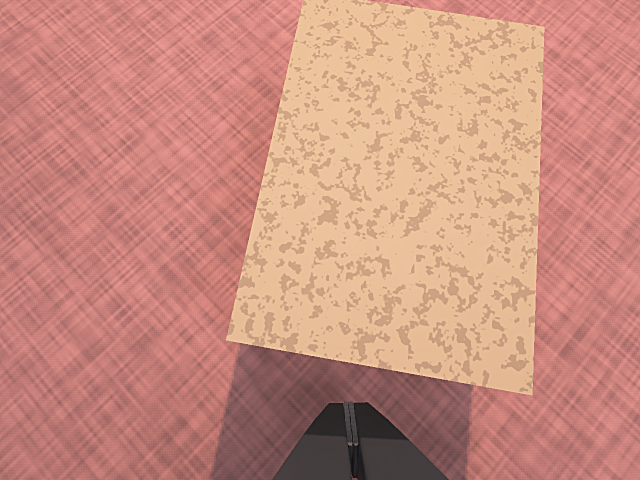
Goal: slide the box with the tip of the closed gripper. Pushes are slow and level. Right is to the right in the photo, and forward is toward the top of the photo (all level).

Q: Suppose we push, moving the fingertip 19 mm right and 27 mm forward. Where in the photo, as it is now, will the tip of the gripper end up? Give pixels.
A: (402, 328)

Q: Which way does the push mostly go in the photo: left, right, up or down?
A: up

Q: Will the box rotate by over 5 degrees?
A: Yes

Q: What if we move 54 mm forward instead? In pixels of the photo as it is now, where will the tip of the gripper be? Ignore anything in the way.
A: (345, 250)

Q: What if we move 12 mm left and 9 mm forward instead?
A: (309, 386)

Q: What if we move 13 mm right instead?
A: (389, 417)
